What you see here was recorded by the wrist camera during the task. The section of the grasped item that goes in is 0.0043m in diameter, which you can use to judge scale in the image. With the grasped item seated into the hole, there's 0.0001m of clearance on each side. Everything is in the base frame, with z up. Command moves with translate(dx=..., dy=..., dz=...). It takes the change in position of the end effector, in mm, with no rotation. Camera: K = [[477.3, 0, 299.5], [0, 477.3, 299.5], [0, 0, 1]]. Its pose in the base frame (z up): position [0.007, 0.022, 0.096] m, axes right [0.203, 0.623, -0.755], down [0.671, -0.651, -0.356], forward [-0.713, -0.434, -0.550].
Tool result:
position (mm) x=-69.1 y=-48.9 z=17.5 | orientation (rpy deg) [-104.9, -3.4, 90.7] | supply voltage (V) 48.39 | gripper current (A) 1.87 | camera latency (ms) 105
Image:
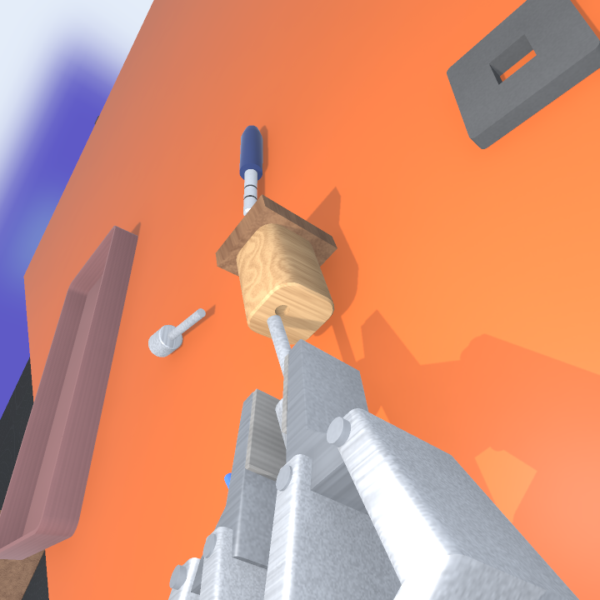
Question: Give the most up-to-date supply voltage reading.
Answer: 48.39 V
